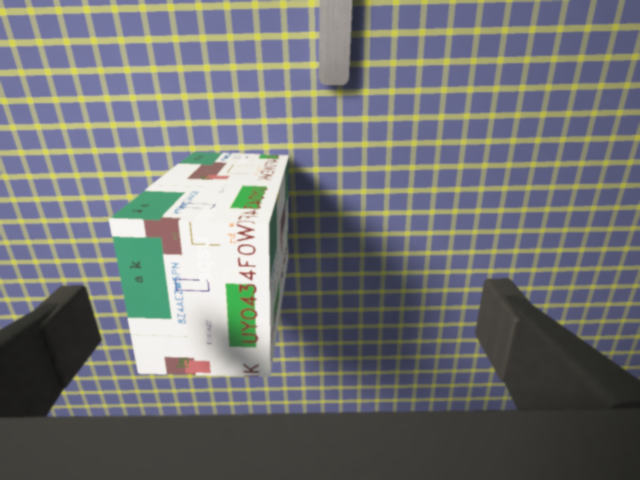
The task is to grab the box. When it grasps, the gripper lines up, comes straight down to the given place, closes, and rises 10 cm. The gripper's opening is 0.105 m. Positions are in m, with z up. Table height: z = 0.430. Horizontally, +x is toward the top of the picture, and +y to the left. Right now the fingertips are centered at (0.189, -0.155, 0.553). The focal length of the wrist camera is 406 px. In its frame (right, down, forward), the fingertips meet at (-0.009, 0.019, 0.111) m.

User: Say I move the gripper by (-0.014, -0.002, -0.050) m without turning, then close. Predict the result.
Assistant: A finger hits the box on the way in.

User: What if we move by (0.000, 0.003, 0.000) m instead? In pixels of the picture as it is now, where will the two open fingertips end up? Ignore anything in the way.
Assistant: (84, 313) and (467, 307)

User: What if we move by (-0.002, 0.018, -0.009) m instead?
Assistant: (51, 303) and (406, 297)

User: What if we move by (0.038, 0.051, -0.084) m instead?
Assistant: (51, 122) and (300, 118)

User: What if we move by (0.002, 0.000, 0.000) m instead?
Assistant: (93, 306) and (479, 300)

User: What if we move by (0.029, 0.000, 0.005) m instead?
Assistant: (55, 222) and (507, 215)

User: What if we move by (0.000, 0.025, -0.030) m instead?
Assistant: (66, 263) and (374, 258)
